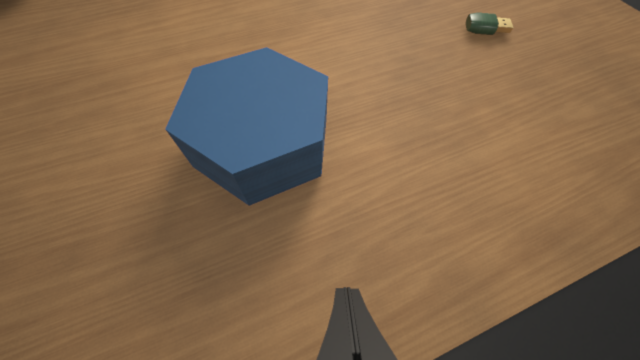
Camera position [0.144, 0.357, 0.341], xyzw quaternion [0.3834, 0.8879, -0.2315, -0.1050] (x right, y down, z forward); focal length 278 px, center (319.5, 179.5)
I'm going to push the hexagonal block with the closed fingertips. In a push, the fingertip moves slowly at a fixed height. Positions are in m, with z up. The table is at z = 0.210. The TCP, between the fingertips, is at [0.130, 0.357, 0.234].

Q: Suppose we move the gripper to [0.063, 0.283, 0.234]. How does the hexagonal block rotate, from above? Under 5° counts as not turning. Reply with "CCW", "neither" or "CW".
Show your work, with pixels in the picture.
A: The push goes from [345, 304] to [320, 99].
In the picture, it goes mostly up.
The center of mass is at [258, 123]. Projected to the push's height, it's at [255, 112].
The push's line passes right of the center of mass.
Pushing up, right of the center of mass, turns it counterclockwise.
Answer: CCW
